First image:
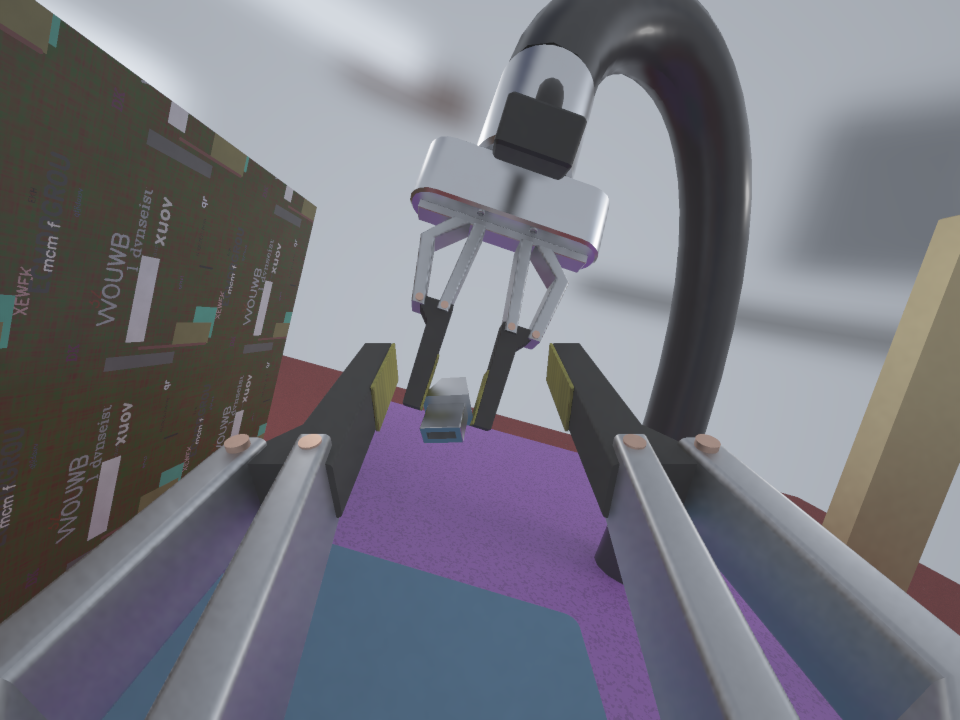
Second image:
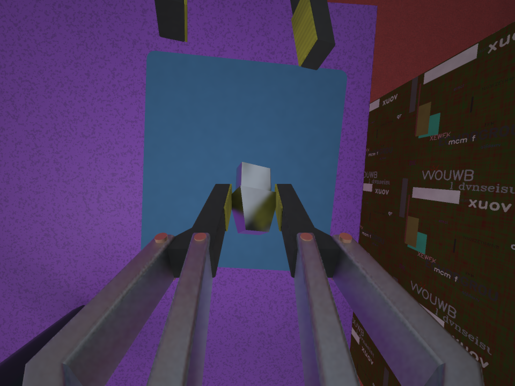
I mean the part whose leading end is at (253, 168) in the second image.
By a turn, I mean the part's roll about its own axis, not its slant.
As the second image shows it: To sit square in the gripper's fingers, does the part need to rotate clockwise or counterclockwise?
Counterclockwise

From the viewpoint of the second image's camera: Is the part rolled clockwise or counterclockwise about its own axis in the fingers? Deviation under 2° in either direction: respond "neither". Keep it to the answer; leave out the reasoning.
Clockwise
